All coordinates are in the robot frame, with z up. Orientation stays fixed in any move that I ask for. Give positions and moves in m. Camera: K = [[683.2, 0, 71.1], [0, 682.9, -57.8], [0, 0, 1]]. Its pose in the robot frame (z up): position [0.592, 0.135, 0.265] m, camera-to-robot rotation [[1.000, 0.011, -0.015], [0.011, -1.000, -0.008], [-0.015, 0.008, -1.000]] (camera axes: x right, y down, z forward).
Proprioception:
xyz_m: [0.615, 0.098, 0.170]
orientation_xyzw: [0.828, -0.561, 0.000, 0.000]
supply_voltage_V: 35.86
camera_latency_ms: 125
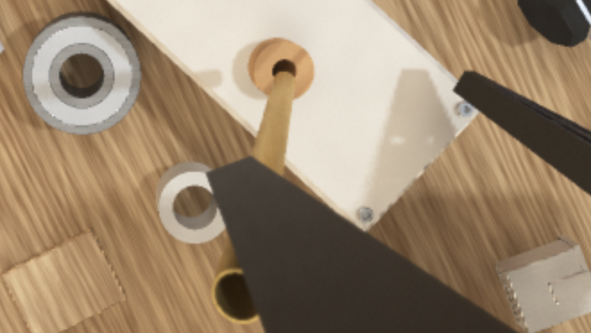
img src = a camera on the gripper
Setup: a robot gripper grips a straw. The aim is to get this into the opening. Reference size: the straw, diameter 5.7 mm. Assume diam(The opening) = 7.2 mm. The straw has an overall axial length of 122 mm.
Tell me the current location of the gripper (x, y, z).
[0.615, 0.098, 0.170]
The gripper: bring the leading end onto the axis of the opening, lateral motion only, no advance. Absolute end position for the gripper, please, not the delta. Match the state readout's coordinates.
[0.619, 0.098, 0.170]
